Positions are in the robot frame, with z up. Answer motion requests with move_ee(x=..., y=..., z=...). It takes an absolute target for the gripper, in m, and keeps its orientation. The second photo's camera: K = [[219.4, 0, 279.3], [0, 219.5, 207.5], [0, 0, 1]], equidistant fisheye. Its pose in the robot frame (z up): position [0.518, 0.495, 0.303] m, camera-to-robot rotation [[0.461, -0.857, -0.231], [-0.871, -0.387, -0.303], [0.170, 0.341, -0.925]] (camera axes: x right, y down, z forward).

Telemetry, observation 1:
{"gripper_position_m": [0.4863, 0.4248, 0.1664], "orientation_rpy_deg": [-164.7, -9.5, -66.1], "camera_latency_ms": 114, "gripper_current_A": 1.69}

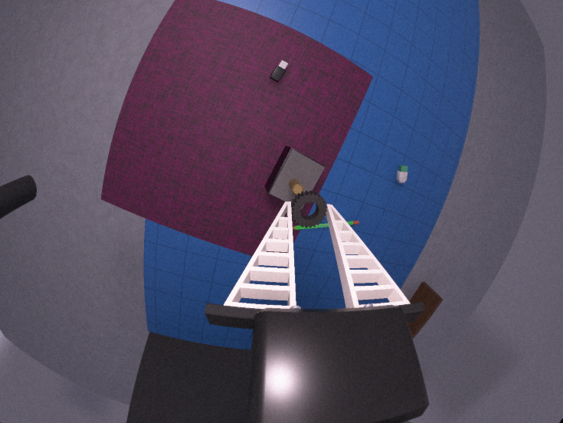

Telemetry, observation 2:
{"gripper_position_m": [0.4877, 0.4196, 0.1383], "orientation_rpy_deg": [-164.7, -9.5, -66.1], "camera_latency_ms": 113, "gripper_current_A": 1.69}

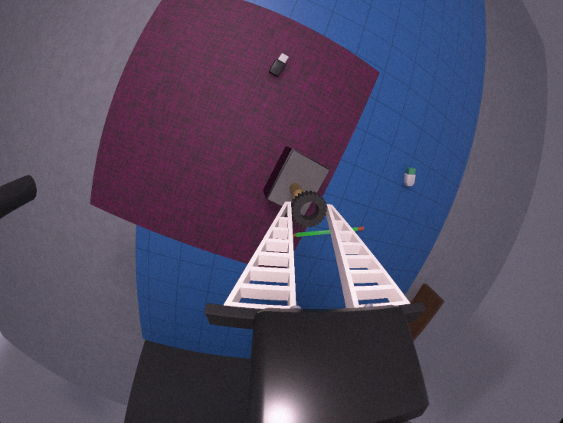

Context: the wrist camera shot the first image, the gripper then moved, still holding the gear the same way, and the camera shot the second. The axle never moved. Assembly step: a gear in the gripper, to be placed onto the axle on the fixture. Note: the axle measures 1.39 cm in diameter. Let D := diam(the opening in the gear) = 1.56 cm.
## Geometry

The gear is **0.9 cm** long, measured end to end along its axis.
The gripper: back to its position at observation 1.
move_ee(x=0.4863, y=0.4248, z=0.1664)

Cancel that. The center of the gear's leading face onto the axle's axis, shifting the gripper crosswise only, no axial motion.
move_ee(x=0.4868, y=0.4193, z=0.1383)

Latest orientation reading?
[-164.7, -9.5, -66.1]

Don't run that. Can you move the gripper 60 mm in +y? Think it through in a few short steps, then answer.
Now at [0.4877, 0.4196, 0.1383]
Move by [0.0000, 0.0600, 0.0000]
x: 0.4877 + 0.0000 = 0.4877
y: 0.4196 + 0.0600 = 0.4796
z: 0.1383 + 0.0000 = 0.1383
Answer: move_ee(x=0.4877, y=0.4796, z=0.1383)
